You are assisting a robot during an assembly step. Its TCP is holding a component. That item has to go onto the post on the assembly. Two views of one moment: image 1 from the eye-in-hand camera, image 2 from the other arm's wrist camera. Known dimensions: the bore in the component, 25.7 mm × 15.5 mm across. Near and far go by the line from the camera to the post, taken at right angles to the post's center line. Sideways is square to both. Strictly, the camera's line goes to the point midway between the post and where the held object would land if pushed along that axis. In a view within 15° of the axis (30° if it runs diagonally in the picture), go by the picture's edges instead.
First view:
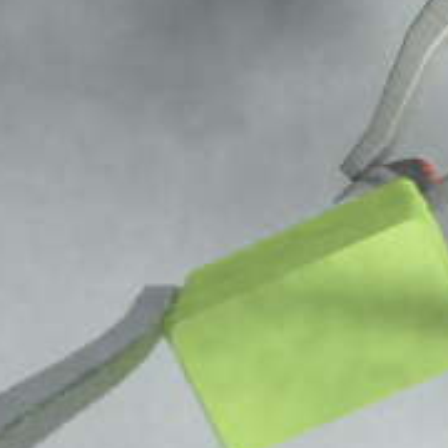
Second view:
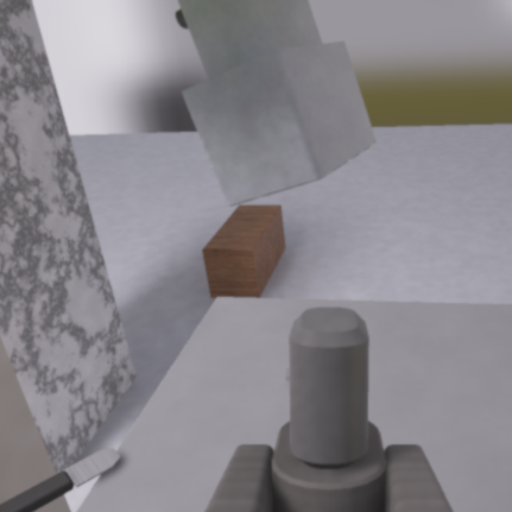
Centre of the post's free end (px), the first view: [347, 216]
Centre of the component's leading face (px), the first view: [324, 242]
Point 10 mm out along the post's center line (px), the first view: [337, 220]
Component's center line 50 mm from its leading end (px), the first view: [325, 312]
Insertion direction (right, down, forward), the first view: [0.34, -0.02, 0.94]
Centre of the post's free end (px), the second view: [329, 318]
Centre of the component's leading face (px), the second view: [308, 172]
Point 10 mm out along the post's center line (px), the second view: [329, 262]
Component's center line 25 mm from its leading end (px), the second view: [254, 24]
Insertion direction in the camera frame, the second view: [0.00, 0.99, 0.16]
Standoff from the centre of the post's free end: 25.5 mm
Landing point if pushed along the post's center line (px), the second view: [308, 315]
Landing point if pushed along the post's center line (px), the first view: [352, 228]

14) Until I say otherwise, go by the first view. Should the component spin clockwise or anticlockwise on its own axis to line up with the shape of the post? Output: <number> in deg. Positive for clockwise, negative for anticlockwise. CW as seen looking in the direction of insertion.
-24

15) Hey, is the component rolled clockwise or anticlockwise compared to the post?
Clockwise

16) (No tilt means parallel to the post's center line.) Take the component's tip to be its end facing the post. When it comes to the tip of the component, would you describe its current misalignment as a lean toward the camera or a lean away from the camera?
Away

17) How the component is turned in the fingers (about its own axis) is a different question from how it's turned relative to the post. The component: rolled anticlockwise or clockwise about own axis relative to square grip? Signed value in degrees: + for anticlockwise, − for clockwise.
24

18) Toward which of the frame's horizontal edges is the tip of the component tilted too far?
Toward the top edge

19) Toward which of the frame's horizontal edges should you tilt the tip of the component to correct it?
Toward the bottom edge
